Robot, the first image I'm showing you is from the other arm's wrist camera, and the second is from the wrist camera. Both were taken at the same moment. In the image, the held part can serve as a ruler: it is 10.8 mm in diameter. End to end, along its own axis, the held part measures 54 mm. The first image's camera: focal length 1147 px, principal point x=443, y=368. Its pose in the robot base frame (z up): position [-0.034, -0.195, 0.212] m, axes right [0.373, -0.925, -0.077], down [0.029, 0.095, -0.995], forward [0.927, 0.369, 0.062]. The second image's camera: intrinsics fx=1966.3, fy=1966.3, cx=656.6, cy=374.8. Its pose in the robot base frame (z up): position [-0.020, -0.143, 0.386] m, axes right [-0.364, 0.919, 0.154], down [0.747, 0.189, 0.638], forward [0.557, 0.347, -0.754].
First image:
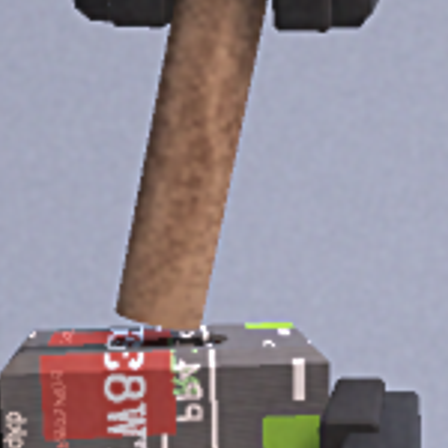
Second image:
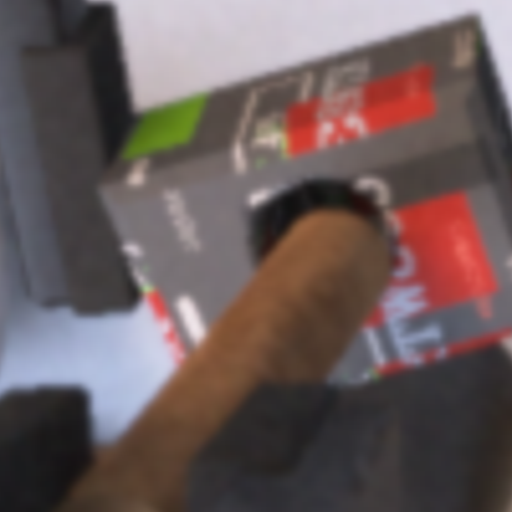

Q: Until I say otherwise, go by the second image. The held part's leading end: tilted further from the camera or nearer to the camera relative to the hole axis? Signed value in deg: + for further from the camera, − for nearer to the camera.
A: -3
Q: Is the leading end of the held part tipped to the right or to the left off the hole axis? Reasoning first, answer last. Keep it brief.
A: Leading end at x=338, y=263
30 mm back along its center line: x=229, y=407
If it were straight, that would be at x=312, y=408
The difference has a component of 82.6 px to the left
At about 12.23 px/mm, that's 82.6 / 12.23 = 6.8 mm
Its back end leans asin(6.8 / 30) = 13° that way, so its leading end points to the right
Final answer: right
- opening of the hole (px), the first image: x=169, y=339
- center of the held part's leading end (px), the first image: x=158, y=319
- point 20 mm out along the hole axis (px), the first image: x=163, y=181
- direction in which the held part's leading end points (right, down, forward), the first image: [-0.23, 0.96, 0.17]
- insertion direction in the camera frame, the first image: [0.00, 0.99, 0.17]
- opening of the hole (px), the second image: x=323, y=245
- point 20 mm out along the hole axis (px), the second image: x=306, y=334
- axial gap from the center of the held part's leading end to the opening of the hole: 2.6 mm
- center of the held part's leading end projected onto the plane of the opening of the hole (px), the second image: x=340, y=252
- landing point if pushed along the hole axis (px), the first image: x=158, y=338
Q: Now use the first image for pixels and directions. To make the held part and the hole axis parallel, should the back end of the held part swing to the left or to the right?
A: left
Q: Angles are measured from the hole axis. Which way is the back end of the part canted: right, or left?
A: It's canted right.
